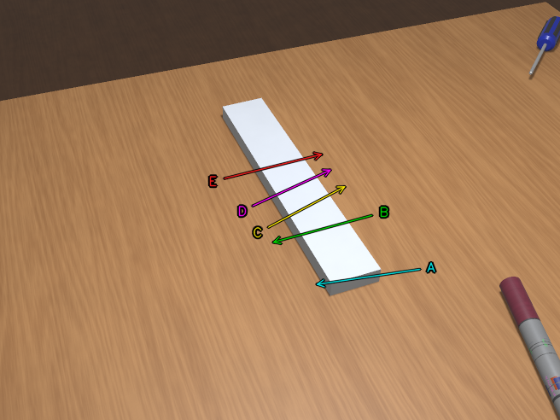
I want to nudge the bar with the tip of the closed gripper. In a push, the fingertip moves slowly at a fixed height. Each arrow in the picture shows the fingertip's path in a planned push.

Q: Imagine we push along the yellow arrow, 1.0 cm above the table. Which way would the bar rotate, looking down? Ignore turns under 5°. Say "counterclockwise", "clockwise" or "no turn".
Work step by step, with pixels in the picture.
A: The push goes from (268, 227) to (344, 186).
In the picture, it goes mostly right.
The center of mass is at (291, 183).
The push's line passes below the center of mass.
Pushing right, below the center of mass, turns it counterclockwise.
Answer: counterclockwise
